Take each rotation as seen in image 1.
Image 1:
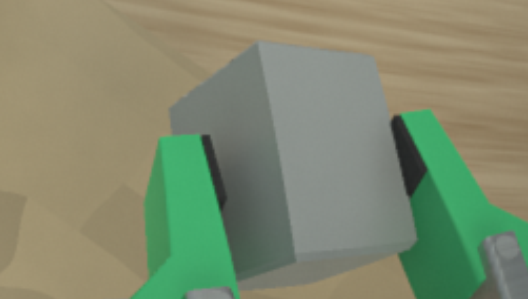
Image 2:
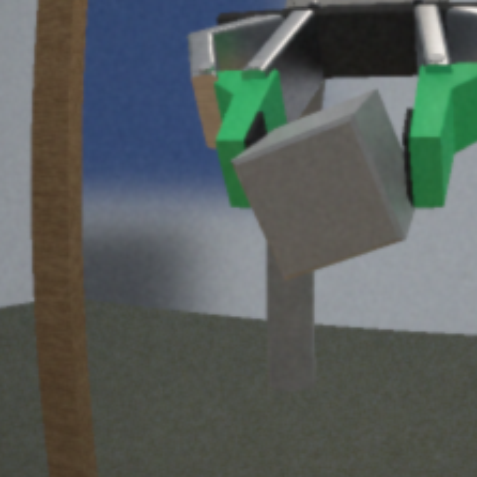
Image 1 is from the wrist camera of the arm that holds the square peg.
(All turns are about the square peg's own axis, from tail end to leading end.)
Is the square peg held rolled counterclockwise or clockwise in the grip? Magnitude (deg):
Clockwise, 19.8°
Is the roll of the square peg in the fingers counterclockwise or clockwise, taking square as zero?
Clockwise
